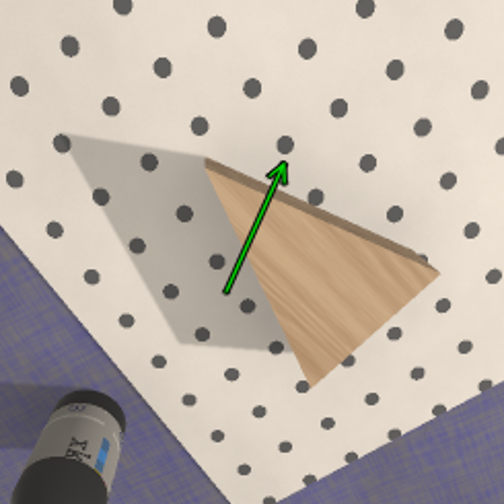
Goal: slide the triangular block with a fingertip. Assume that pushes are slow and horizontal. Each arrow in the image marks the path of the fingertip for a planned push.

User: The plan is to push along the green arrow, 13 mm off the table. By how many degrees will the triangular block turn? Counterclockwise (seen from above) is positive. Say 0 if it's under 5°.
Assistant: -39
